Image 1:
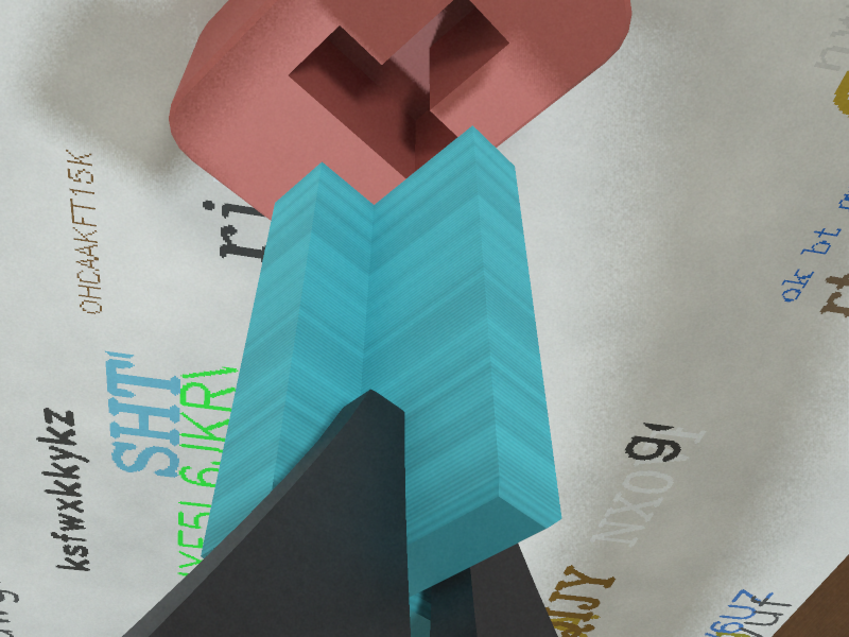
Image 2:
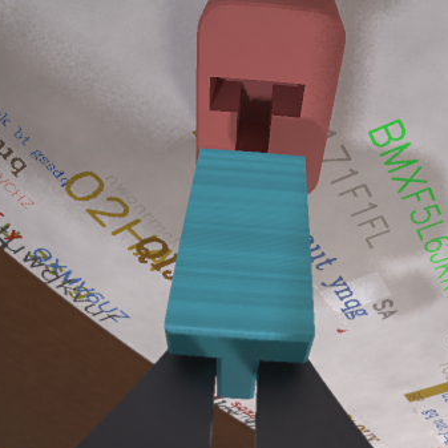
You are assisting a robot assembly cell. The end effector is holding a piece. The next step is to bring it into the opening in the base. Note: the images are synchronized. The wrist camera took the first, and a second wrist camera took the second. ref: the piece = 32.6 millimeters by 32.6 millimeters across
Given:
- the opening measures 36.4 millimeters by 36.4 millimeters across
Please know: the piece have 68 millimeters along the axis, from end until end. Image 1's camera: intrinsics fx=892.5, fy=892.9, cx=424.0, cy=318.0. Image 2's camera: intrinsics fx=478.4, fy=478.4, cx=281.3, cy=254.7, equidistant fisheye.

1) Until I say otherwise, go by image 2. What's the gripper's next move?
It's lined up and straight, so guide it straight in.
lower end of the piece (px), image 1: (417, 201)
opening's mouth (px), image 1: (417, 78)
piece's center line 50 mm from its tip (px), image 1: (415, 441)
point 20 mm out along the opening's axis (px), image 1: (416, 131)
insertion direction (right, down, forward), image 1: [0.00, -0.68, 0.73]
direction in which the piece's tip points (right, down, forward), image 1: [0.00, -0.68, 0.73]
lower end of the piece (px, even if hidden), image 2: (249, 189)
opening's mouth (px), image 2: (254, 120)
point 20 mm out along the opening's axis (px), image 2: (251, 147)
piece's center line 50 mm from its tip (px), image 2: (240, 312)
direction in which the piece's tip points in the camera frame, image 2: [0.00, -0.73, 0.68]
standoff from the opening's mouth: 43.4 mm
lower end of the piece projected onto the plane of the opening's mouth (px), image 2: (255, 122)
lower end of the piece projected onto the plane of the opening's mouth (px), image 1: (418, 74)
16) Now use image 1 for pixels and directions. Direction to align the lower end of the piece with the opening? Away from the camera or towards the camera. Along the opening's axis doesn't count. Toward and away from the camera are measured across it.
away
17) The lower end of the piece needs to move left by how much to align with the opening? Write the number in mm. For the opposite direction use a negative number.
+0.3
